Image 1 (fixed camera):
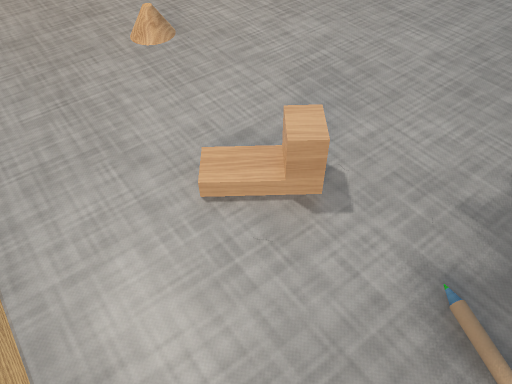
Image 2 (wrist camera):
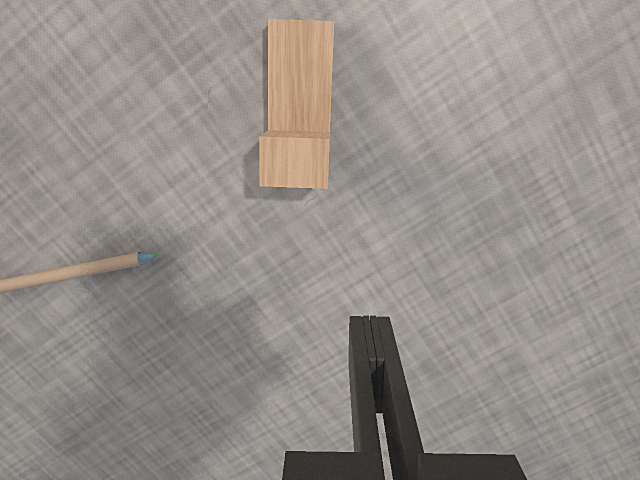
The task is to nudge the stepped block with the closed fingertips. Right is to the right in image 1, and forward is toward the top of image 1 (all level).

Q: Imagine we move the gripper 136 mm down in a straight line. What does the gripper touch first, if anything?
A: Nothing
